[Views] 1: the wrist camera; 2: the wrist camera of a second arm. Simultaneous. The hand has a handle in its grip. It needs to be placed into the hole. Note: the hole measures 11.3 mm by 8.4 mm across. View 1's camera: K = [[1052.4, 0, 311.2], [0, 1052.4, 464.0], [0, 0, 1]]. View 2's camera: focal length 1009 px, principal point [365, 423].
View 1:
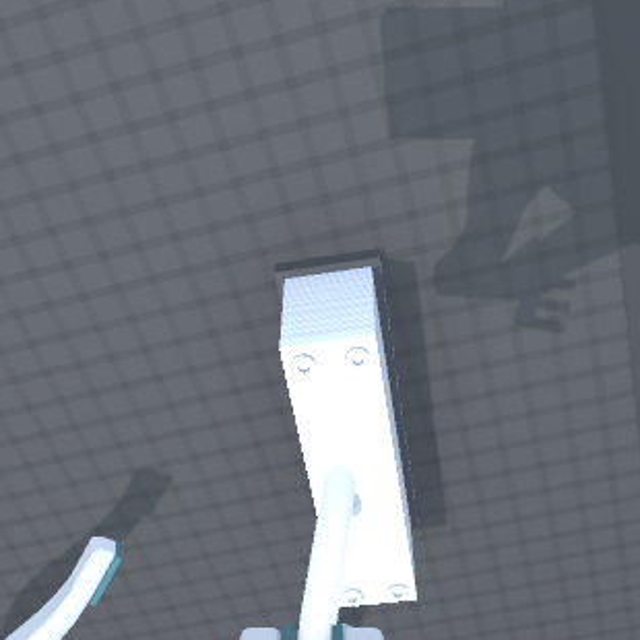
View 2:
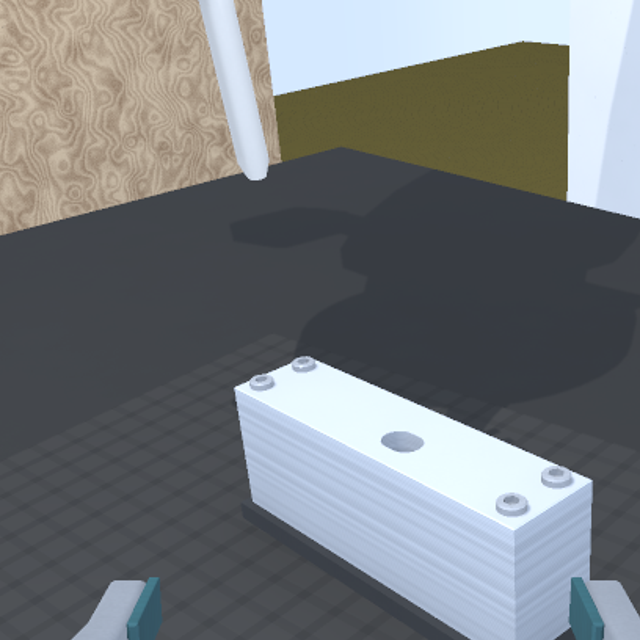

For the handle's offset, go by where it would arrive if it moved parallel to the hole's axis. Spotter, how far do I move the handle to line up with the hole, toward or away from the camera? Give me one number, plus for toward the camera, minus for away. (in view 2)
+49 mm
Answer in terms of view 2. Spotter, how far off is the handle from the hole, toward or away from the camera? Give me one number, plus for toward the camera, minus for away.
-49 mm
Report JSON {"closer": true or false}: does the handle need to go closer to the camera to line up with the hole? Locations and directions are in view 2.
{"closer": true}
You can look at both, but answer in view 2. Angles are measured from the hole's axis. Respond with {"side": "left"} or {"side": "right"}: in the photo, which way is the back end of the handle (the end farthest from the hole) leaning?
{"side": "left"}
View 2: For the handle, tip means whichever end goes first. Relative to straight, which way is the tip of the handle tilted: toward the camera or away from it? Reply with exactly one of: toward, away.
away
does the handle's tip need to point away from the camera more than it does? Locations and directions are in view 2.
no
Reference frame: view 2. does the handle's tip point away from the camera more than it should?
yes
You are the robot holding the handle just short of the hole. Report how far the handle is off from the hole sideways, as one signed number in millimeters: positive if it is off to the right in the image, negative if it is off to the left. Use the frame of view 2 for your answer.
-29 mm
